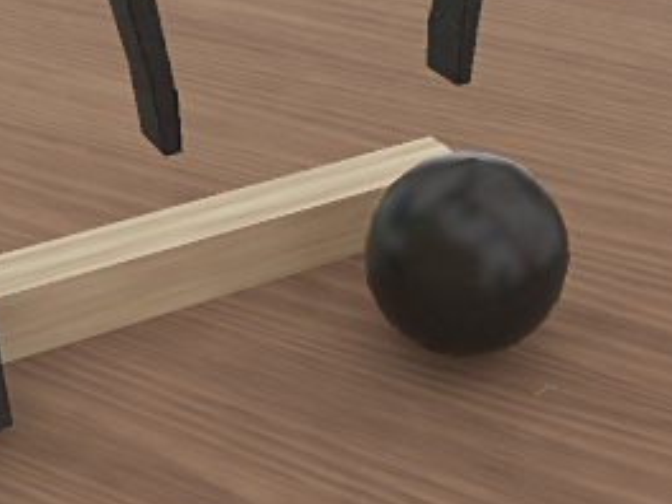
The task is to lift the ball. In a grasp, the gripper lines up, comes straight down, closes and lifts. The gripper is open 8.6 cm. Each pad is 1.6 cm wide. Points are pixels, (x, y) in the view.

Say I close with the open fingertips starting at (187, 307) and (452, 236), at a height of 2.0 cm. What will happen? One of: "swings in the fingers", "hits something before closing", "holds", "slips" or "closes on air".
hits something before closing
